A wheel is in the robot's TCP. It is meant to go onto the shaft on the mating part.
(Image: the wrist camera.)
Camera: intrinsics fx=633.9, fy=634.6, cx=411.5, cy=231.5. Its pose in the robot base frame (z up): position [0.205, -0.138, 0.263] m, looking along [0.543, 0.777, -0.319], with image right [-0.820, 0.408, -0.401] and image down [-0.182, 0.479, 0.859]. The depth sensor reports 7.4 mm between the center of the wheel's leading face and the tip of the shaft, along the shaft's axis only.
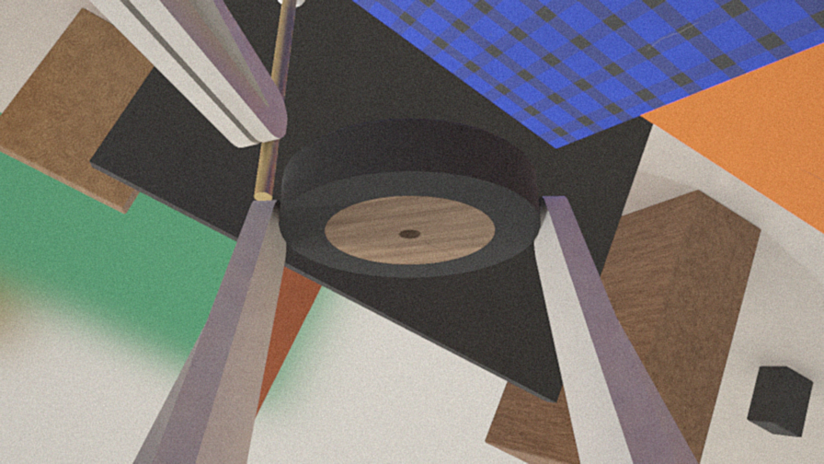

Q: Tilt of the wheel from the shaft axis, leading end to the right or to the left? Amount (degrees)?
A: left, 0.8°
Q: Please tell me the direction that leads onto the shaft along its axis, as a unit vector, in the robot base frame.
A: [0.45, 0.00, -0.89]
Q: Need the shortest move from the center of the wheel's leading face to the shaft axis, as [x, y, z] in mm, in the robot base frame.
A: [29.5, 0.0, 15.0]
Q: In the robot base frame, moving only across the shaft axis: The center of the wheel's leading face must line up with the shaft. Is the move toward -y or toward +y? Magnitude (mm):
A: 0.0 mm
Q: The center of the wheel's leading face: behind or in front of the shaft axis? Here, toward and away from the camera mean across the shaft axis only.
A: in front
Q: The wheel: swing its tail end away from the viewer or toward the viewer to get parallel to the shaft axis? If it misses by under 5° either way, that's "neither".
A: toward
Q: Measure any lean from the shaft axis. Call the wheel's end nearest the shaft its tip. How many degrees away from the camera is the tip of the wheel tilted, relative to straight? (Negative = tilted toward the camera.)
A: -8.3°
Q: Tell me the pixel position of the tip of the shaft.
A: [263, 197]
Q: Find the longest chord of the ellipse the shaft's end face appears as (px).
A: 18 px
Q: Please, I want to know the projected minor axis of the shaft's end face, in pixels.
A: 10 px
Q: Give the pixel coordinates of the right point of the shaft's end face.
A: [271, 197]
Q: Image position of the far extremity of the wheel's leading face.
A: [394, 235]
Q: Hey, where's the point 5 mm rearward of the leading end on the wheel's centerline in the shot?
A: [409, 210]
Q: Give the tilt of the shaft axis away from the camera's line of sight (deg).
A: 55.7°
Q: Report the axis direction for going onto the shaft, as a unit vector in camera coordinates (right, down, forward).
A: [-0.01, -0.85, 0.53]
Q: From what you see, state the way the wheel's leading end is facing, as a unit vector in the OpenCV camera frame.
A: [-0.01, -0.92, 0.40]
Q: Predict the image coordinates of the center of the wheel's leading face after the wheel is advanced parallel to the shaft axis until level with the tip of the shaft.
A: [409, 154]
